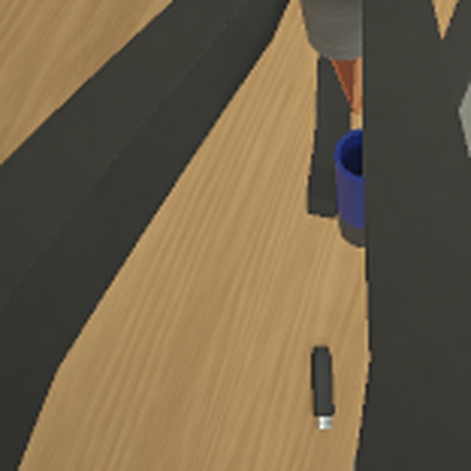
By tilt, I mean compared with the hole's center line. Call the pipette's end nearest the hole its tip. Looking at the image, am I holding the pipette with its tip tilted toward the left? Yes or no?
No

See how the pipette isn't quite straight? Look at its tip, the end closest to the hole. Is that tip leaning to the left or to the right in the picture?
Right

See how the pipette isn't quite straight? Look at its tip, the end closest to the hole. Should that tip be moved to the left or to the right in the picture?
Left

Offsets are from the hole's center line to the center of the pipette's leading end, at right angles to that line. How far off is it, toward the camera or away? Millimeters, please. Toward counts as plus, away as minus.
-3.4 mm

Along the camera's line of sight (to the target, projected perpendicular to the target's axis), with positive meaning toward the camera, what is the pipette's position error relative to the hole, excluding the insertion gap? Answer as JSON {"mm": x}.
{"mm": -3.4}

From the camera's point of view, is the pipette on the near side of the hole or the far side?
The far side.

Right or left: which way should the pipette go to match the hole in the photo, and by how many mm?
Right, 1.8 mm

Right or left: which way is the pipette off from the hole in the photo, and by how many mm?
Left, 1.8 mm

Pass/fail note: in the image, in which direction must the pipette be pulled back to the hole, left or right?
Right
